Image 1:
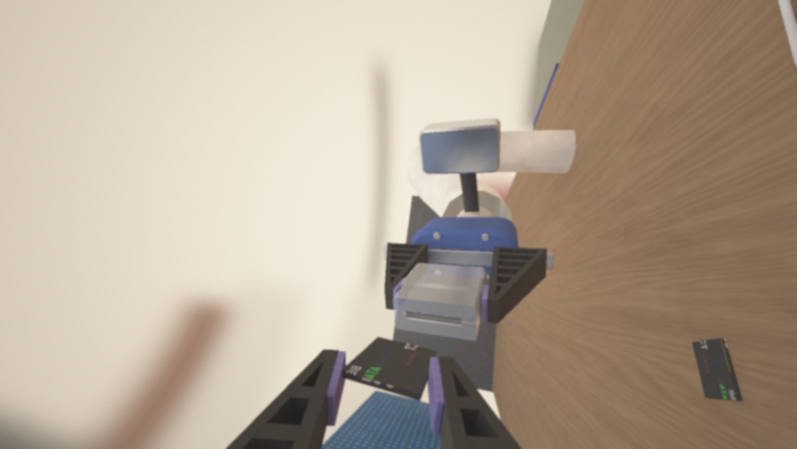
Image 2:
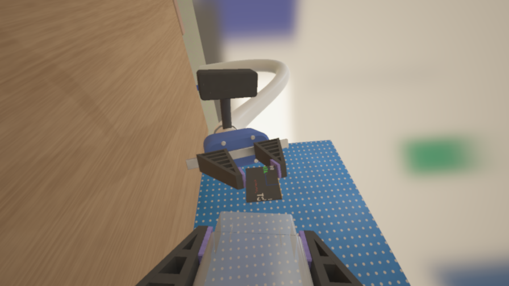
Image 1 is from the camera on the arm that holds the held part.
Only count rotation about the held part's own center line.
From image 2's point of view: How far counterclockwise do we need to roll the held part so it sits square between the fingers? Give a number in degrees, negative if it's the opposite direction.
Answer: -4
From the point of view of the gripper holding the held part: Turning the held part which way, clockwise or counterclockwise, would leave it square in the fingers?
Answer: Counterclockwise
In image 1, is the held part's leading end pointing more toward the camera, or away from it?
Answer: Away
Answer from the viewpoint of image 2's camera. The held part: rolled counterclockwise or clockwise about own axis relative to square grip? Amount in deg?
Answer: Counterclockwise, 4 degrees
